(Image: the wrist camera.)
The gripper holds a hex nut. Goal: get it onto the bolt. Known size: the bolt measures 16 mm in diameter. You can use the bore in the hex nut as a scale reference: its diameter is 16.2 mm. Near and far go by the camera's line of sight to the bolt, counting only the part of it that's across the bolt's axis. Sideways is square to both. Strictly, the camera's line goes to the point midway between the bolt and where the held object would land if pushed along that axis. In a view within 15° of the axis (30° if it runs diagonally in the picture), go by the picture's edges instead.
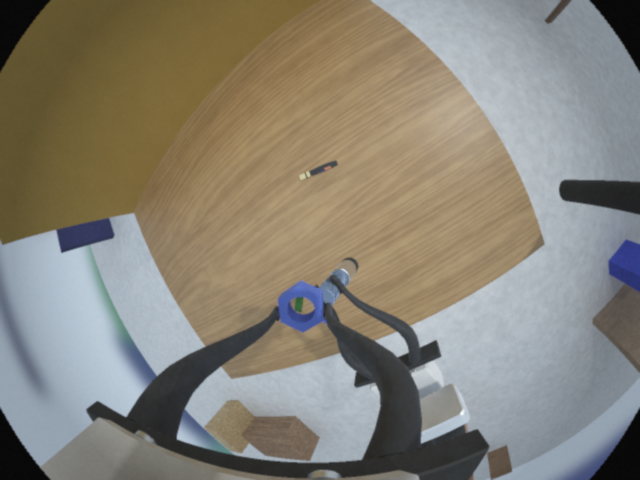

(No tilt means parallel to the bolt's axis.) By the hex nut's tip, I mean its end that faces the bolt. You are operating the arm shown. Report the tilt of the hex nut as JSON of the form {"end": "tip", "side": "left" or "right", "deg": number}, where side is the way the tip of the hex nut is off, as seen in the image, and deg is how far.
{"end": "tip", "side": "left", "deg": 9}

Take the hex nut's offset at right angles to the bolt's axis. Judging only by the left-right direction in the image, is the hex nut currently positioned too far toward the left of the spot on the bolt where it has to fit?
Yes

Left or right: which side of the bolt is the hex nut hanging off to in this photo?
left

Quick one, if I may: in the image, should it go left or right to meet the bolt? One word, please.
right

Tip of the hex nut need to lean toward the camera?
Yes
